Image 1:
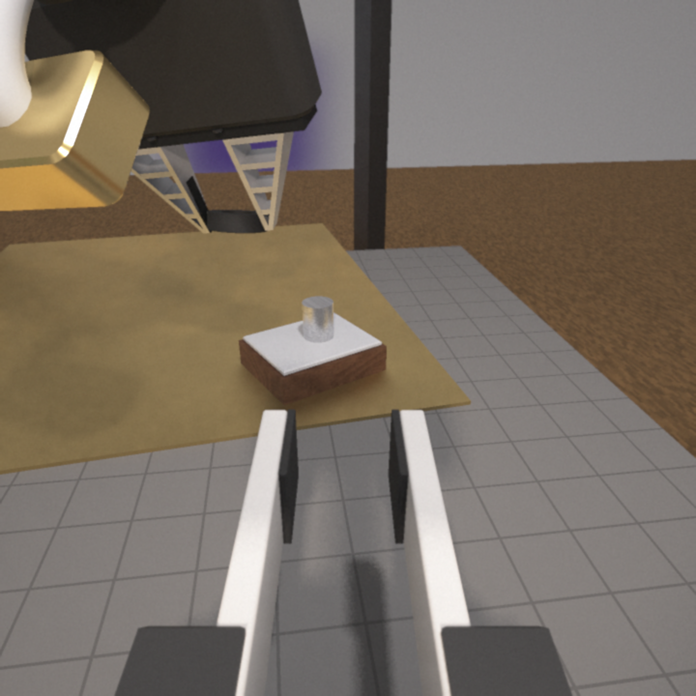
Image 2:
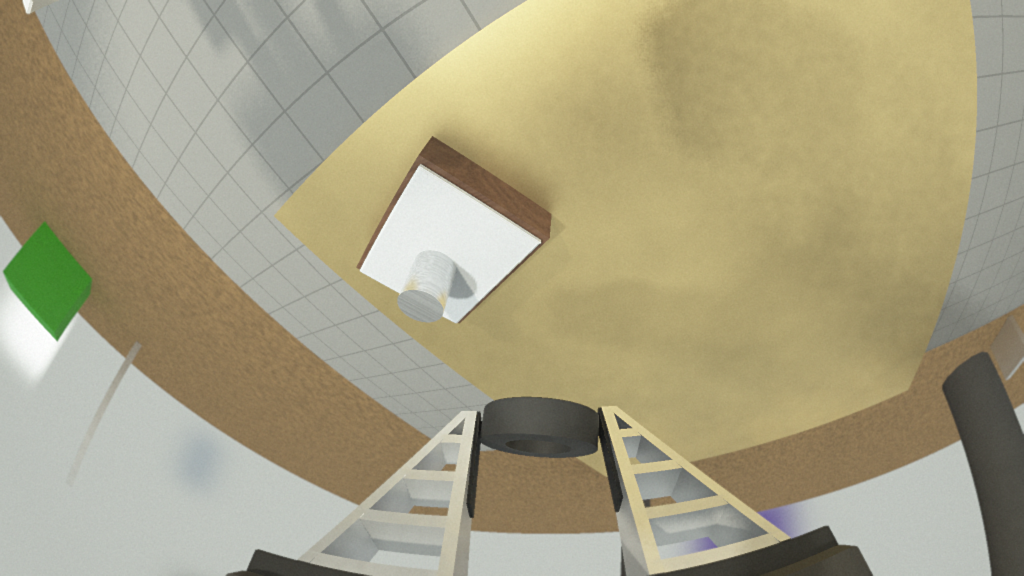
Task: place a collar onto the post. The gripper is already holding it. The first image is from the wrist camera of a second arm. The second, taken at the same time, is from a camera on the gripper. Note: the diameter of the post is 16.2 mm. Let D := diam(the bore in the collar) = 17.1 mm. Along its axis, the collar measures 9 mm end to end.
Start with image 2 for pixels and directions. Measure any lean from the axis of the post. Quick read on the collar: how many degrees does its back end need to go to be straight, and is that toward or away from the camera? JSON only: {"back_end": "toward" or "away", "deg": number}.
{"back_end": "toward", "deg": 10}
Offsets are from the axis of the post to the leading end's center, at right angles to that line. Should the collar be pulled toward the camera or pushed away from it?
pushed
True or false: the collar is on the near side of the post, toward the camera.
True
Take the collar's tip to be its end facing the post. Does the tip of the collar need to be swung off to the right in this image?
Yes.
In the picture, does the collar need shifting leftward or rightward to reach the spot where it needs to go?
It needs shifting leftward.
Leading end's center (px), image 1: (238, 229)
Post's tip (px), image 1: (317, 302)
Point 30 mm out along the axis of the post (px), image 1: (316, 245)
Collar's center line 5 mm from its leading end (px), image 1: (237, 219)
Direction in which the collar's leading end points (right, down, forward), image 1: [-0.05, 0.95, 0.30]
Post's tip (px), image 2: (420, 306)
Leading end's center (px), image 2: (541, 414)
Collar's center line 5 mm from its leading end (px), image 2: (539, 432)
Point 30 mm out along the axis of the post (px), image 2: (393, 384)
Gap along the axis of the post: 34.2 mm
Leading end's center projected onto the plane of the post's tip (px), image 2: (549, 316)
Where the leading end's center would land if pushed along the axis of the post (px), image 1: (244, 292)
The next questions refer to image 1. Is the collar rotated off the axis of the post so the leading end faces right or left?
Left
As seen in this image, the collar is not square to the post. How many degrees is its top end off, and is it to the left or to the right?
4 degrees, to the right
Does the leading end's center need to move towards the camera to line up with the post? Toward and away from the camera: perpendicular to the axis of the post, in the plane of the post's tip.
Yes
